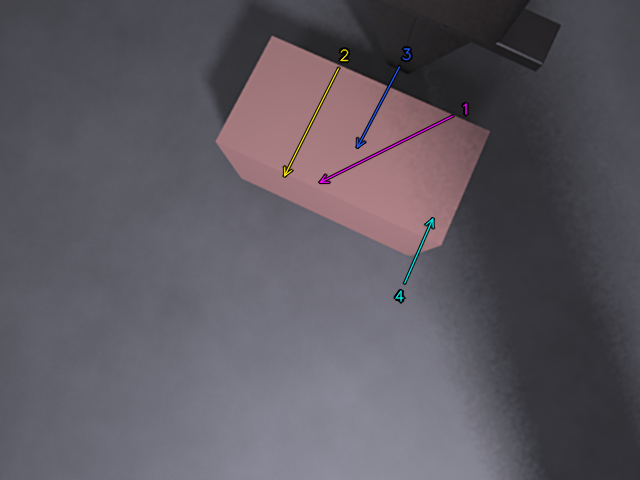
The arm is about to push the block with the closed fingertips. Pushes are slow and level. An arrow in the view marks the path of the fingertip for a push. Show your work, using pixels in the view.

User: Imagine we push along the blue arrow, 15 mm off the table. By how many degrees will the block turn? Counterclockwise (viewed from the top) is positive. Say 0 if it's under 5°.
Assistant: Center of mass: (348, 158)
Path: (399, 66) to (357, 147)
Looking along the push, its line passes 1 mm left of the center of mass.
That leaves almost no lever to turn it.
Answer: 0
